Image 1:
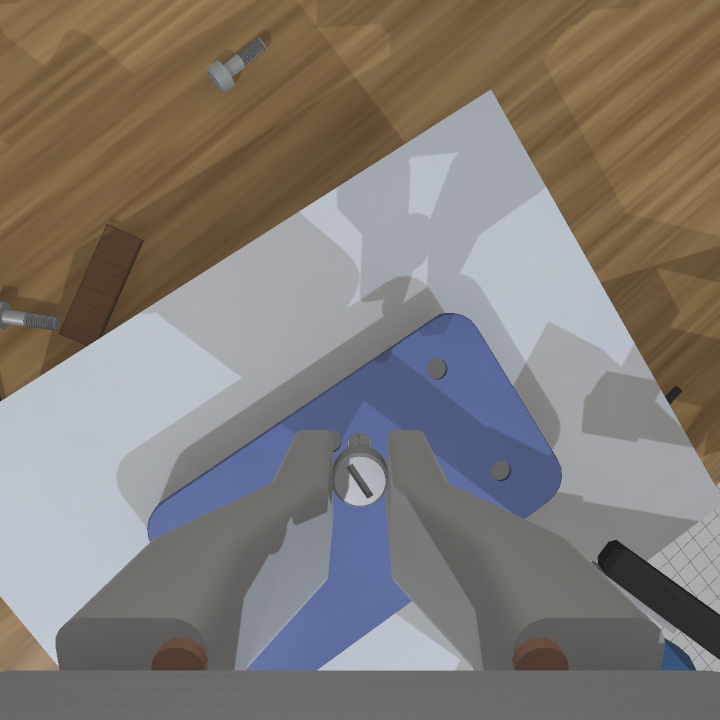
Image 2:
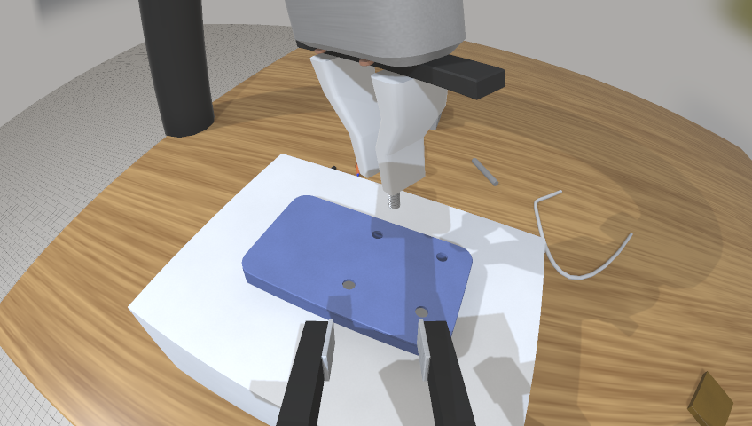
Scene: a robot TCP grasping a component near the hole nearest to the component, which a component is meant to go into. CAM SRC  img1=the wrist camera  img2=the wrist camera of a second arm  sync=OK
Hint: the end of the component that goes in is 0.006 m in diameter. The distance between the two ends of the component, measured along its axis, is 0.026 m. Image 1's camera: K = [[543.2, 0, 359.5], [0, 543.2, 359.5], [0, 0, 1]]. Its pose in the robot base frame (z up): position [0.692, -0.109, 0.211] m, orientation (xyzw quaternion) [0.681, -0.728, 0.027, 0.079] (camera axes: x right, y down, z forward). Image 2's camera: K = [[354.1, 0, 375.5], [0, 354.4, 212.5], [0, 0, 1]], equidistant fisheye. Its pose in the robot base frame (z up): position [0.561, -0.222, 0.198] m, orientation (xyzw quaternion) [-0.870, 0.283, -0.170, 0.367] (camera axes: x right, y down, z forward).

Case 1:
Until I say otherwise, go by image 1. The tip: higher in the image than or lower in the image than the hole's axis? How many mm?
higher, 4.5 mm
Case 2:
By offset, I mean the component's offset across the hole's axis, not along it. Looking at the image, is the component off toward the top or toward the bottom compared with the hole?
It's off toward the top of the image.
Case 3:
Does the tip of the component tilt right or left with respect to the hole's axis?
right
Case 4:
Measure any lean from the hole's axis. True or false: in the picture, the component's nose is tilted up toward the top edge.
True
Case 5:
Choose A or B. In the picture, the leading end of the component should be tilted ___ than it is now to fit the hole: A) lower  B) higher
A
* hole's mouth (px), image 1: (330, 441)
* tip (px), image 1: (359, 443)
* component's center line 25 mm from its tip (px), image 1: (359, 479)
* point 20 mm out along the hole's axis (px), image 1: (338, 458)
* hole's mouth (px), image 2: (377, 234)
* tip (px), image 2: (394, 206)
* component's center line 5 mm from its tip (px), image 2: (394, 198)
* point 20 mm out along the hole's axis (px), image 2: (381, 207)
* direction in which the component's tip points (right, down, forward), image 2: [0.05, 0.79, 0.61]
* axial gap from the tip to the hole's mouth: 23.2 mm
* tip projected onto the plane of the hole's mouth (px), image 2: (389, 237)
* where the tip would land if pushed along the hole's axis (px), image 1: (347, 425)
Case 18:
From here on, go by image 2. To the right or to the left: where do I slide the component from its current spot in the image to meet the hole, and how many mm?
To the left, 6.7 mm
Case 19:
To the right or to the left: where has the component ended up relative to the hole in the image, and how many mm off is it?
To the right, 6.7 mm
